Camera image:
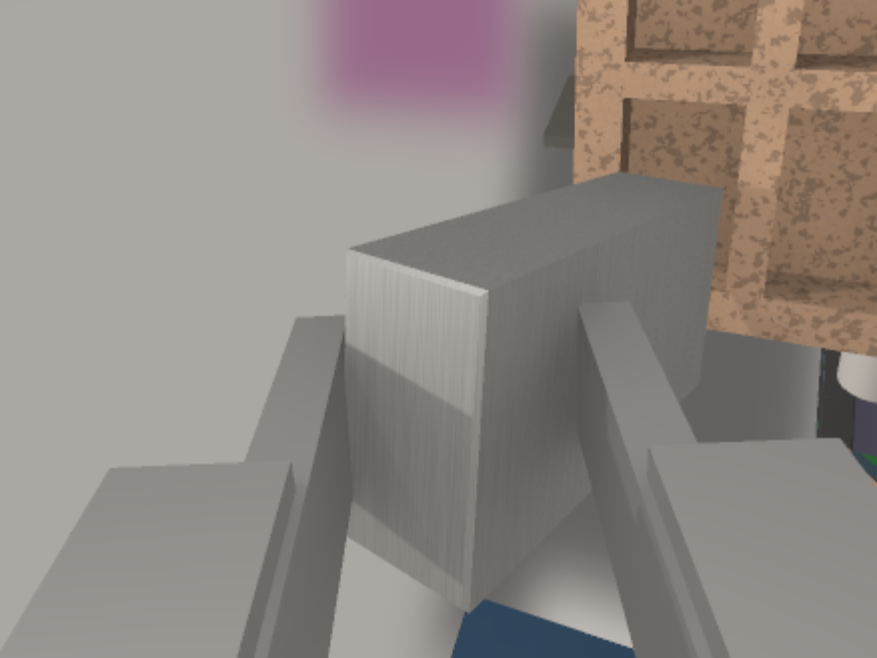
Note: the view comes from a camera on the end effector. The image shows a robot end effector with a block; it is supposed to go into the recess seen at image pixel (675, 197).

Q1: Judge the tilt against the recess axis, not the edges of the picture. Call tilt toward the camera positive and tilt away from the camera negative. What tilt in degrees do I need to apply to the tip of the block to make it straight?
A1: +10.2°
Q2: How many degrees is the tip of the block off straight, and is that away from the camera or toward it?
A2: 10.2°, away from the camera
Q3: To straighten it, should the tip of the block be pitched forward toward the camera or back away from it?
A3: The tip should be pitched forward toward the camera.
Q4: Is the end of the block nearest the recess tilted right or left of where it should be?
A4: right
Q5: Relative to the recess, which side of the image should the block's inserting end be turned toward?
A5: Left
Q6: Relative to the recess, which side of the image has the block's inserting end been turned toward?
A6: Right
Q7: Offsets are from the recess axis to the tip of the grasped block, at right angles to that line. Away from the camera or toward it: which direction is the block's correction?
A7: Toward the camera.
